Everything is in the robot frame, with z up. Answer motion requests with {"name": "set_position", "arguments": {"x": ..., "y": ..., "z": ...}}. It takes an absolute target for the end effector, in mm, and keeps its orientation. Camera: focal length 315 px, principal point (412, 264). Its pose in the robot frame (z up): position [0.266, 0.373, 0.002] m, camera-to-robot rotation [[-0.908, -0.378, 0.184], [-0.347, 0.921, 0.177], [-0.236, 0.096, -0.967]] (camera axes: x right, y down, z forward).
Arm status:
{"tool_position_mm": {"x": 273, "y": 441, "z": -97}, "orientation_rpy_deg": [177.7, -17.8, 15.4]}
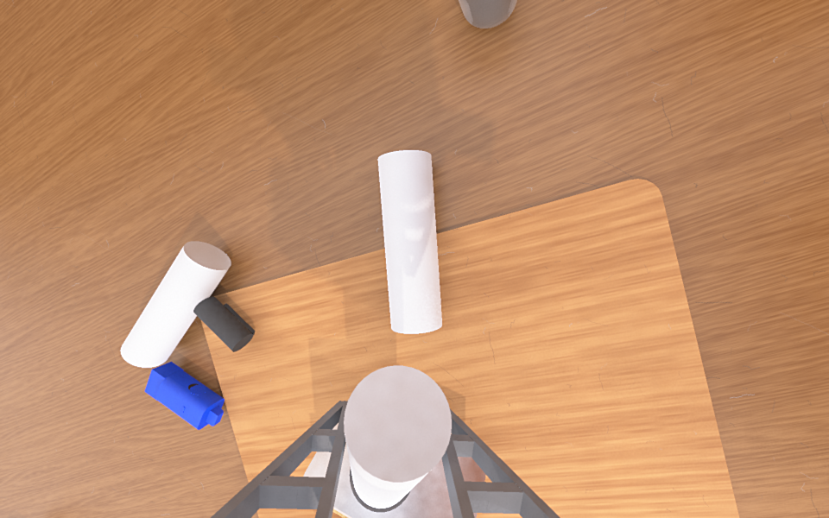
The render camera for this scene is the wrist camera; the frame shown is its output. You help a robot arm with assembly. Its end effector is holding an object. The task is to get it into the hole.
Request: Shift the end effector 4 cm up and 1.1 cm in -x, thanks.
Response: {"name": "set_position", "arguments": {"x": 262, "y": 441, "z": -57}}

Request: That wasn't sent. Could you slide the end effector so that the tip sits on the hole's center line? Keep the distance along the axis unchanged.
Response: {"name": "set_position", "arguments": {"x": 273, "y": 441, "z": -97}}
